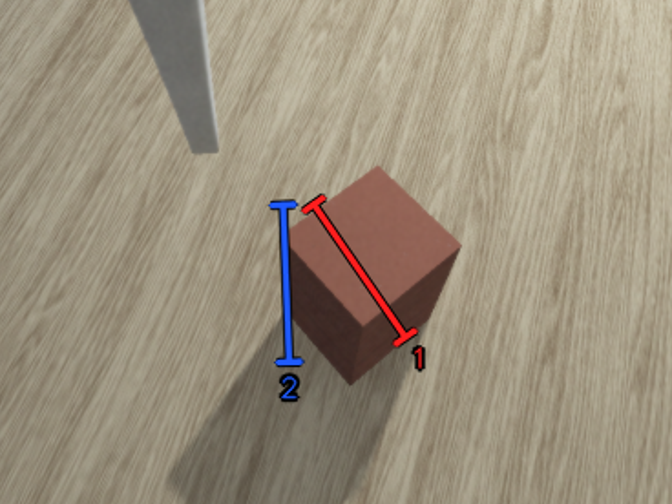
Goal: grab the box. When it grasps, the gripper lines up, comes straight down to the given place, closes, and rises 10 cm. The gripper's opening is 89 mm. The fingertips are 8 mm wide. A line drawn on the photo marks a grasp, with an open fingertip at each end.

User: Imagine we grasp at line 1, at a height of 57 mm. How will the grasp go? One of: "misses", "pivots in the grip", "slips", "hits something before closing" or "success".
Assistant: success
